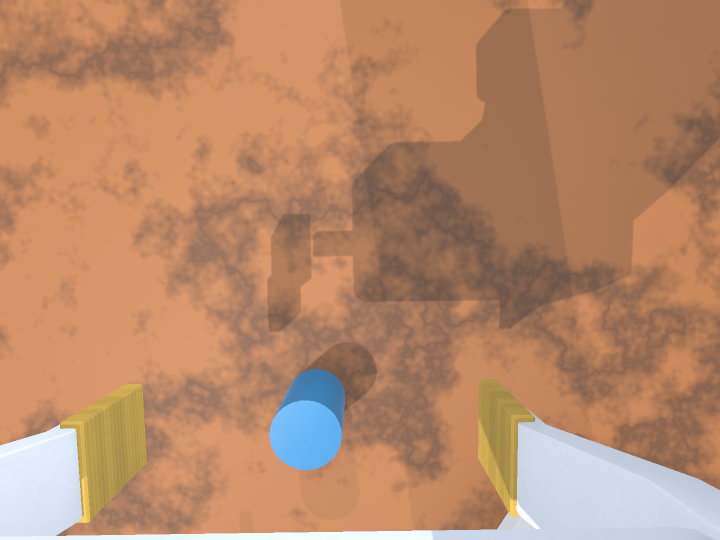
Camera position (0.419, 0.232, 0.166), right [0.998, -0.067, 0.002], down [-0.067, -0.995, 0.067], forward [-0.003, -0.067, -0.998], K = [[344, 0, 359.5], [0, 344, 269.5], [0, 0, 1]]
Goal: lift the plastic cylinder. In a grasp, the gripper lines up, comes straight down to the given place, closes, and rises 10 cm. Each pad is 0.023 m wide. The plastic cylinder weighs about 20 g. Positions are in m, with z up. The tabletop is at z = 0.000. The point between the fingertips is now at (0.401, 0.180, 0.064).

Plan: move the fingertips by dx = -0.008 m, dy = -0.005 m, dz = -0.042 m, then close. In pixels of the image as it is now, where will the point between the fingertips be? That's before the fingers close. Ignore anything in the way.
(307, 385)

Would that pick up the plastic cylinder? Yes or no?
Yes

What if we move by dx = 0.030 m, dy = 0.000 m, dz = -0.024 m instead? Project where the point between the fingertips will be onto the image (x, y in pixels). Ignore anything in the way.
(400, 383)

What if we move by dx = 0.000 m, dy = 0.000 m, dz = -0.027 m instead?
(321, 386)

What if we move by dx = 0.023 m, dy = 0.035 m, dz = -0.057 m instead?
(373, 284)

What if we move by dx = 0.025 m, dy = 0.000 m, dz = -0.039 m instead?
(382, 370)
